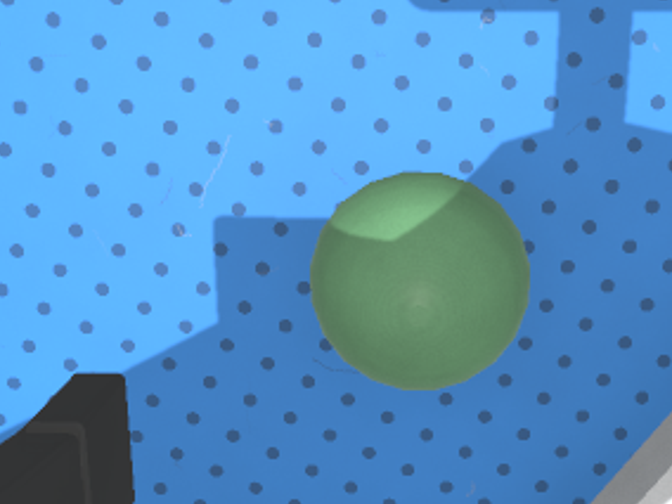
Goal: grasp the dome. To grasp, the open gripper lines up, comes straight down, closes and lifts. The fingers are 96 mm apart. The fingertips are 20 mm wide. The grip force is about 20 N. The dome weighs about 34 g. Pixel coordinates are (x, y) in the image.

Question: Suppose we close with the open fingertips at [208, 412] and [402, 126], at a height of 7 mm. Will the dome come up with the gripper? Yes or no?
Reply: No
